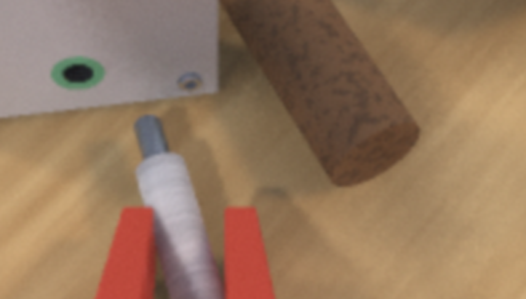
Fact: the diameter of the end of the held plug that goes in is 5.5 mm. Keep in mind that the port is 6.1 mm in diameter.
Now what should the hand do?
Swing the held plug's rear end 8° left, pivoting on its tip. Move the held plug 12 mm left and 5 mm to the near side. Then push it straight in.
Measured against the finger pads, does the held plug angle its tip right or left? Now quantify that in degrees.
16° left
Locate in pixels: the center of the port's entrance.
[78, 73]
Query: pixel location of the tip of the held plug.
[146, 120]
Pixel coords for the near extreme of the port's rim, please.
[76, 63]
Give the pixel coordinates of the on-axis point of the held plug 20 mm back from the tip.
[171, 208]
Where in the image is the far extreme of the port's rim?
[79, 83]
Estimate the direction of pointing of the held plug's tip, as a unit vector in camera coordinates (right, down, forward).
[-0.27, -0.87, 0.41]
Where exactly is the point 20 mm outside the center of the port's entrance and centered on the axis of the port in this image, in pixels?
[85, 162]
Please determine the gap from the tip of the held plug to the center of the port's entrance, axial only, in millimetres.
9
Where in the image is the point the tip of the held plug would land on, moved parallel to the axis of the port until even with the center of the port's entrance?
[141, 84]
